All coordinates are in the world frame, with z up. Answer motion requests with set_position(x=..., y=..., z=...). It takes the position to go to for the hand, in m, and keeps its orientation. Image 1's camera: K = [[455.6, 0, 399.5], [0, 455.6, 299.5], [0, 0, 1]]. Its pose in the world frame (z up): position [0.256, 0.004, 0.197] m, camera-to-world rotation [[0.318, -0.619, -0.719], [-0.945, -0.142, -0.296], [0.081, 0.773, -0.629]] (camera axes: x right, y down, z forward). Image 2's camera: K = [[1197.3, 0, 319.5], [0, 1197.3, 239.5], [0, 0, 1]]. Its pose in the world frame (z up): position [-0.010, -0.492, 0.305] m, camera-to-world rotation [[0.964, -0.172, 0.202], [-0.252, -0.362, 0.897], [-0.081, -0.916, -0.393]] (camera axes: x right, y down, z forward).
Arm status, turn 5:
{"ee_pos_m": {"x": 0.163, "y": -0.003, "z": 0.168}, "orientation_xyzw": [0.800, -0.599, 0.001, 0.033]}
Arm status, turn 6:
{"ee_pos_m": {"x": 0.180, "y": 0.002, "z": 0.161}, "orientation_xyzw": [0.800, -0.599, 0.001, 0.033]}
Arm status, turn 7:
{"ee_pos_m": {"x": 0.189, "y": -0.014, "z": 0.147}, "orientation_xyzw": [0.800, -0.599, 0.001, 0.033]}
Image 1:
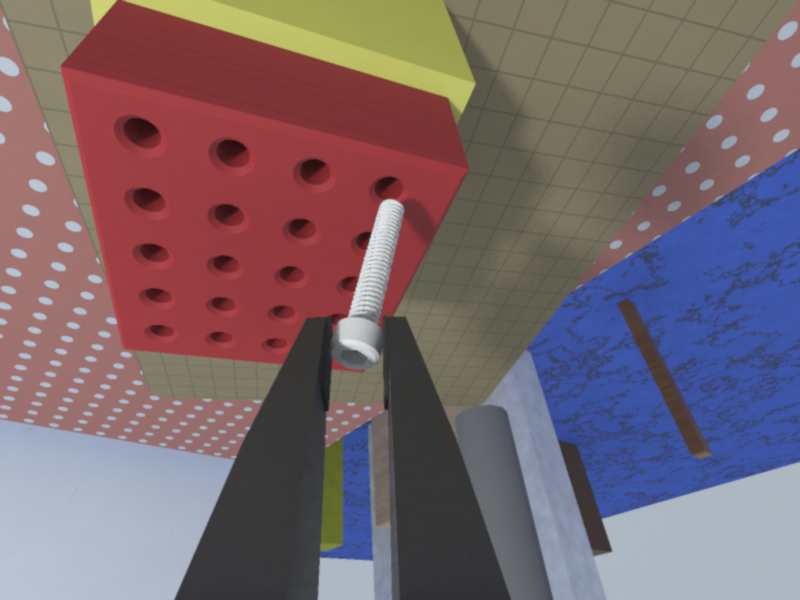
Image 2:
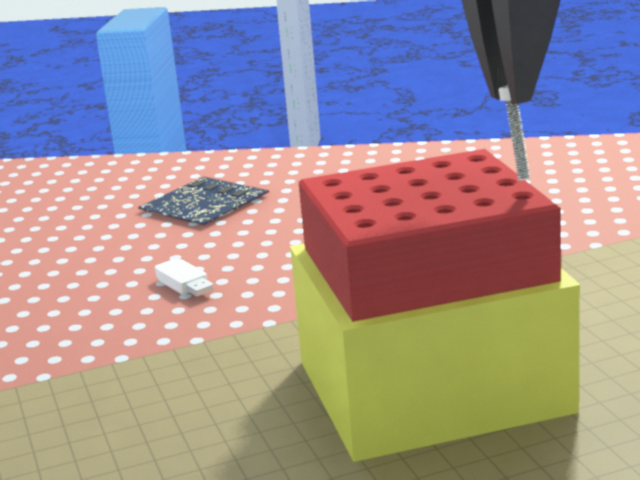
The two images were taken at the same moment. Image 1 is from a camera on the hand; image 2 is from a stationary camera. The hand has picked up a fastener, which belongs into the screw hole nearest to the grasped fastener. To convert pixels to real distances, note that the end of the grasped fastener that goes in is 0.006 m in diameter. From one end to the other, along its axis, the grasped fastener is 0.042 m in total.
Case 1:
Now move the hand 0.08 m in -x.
set_position(x=0.109, y=-0.014, z=0.147)
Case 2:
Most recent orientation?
[0.800, -0.599, 0.001, 0.033]
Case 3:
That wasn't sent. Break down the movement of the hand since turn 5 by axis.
{"x": 0.026, "y": -0.011, "z": -0.021}
